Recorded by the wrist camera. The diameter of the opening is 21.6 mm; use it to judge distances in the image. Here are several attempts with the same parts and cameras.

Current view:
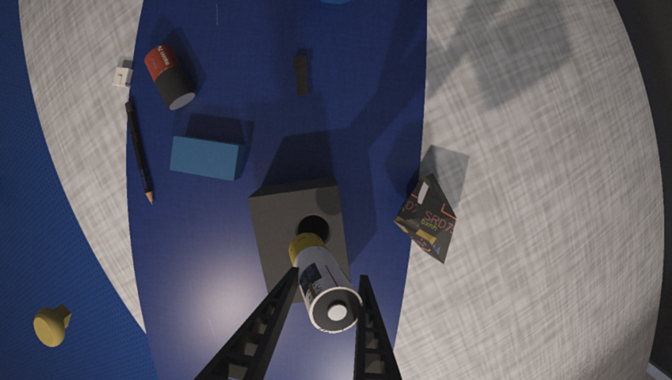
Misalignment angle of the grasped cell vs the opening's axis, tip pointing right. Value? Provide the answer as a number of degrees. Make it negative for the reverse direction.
-11
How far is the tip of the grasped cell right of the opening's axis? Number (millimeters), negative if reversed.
-3.4
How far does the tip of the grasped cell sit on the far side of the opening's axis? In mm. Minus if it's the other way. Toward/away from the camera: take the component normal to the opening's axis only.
2.9

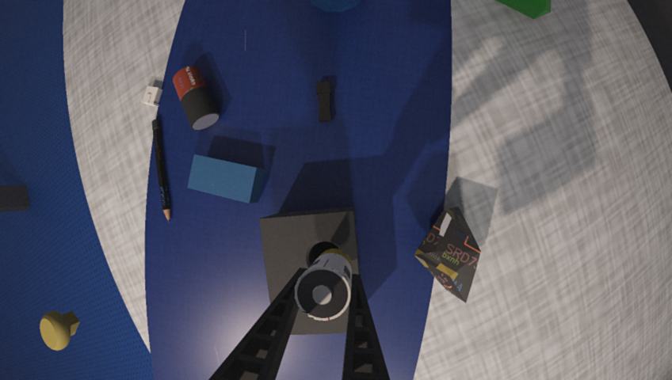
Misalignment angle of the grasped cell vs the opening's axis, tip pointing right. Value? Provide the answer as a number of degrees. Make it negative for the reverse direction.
0
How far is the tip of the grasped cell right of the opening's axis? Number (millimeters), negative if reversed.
6.8
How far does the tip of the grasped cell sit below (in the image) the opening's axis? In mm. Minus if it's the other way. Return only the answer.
1.7

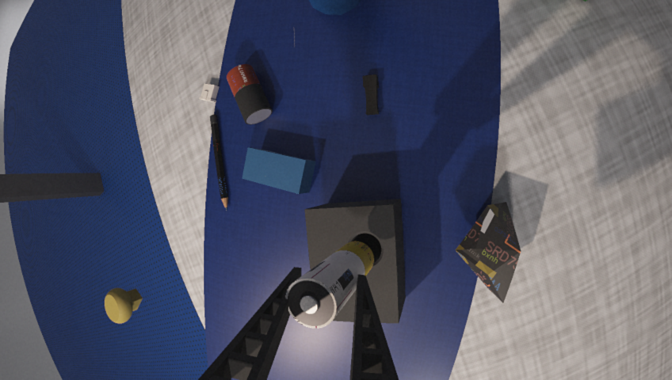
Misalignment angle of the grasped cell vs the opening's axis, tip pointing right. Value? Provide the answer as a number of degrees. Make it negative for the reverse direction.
0
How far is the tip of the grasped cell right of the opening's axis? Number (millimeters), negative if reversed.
-0.1
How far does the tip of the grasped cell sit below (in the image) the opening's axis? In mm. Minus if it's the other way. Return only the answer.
0.1

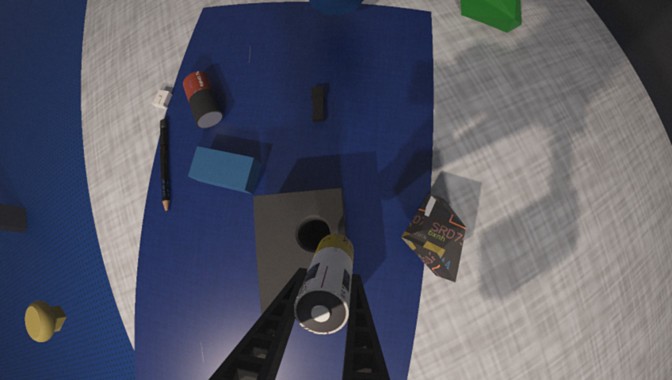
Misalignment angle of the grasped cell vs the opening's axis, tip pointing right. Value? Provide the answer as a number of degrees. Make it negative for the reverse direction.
1
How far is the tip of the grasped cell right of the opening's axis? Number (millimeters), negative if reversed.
15.5
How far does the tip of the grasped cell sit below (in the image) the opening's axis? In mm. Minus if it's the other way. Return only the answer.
10.7

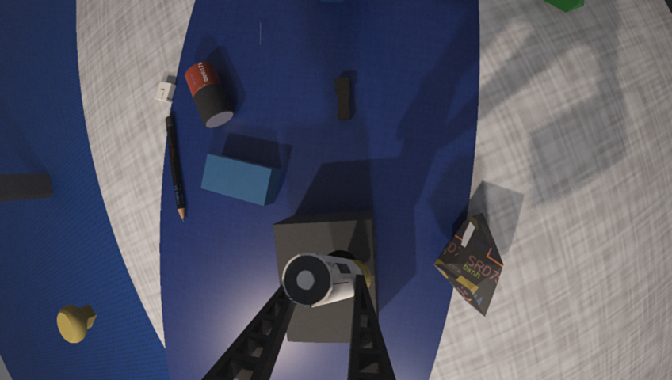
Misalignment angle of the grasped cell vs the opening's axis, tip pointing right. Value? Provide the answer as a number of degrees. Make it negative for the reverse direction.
15
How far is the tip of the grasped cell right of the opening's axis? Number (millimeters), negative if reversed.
9.7
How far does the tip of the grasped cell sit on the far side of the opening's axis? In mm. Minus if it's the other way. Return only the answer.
1.0

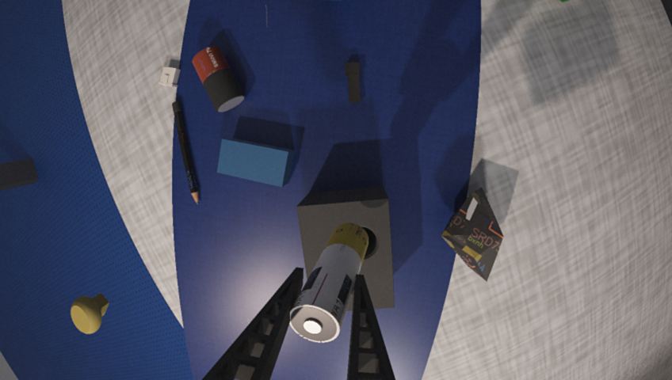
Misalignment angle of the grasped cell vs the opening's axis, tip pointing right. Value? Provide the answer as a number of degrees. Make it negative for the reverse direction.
9
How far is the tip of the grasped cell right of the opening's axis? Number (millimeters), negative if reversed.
-6.4
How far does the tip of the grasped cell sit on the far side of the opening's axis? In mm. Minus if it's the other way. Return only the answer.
-12.1

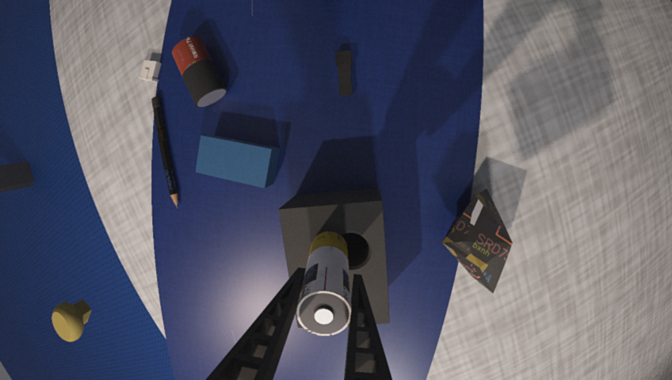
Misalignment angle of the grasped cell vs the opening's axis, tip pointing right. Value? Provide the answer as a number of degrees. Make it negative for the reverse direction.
-4
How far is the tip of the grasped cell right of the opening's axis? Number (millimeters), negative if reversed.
-12.8

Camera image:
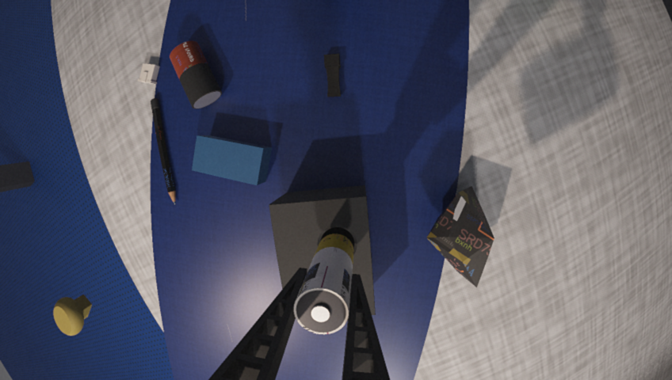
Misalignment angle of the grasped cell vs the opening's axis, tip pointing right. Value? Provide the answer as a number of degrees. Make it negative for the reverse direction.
0
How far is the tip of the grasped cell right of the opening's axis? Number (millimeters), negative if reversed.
0.0
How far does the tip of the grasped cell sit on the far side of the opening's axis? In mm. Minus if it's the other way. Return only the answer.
0.0
